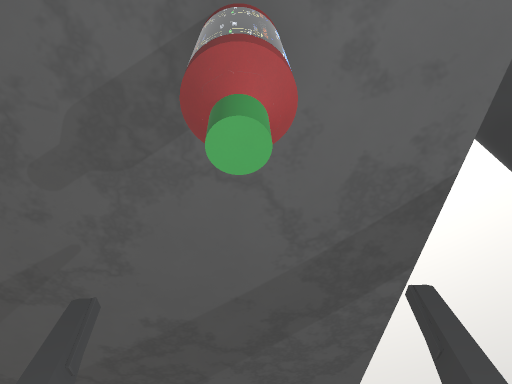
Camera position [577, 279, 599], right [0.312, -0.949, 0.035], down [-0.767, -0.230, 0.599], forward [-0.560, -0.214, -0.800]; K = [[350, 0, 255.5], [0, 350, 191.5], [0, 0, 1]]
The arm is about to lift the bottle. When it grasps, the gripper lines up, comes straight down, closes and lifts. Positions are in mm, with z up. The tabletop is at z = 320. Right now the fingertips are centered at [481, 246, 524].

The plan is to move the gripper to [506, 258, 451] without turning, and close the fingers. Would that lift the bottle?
Yes

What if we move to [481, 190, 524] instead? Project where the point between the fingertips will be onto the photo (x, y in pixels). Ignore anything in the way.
[391, 319]

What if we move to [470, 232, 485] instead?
[271, 245]
